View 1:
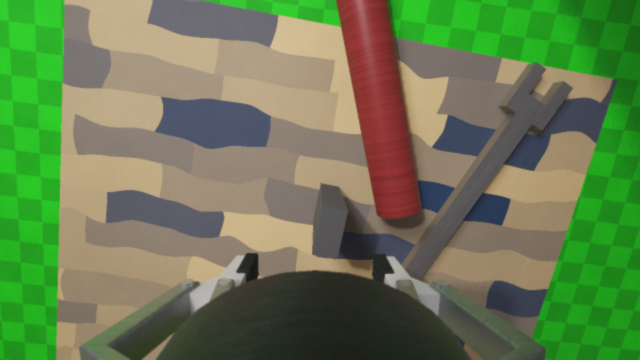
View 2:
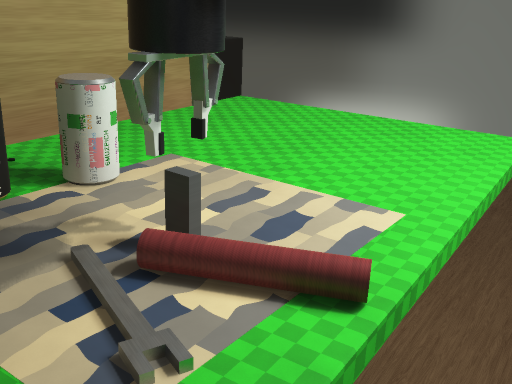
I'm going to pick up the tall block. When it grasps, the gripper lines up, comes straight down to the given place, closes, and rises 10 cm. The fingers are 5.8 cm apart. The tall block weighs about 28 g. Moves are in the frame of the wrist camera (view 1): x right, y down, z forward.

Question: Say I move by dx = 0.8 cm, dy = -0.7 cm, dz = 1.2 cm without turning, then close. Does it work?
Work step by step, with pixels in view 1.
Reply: Open fingertips: (277, 246) and (383, 246)
Their height above the table: 7.6 cm
Way in: clear.
Between the pads: nothing. They close 0.8 cm short of it.
Answer: No
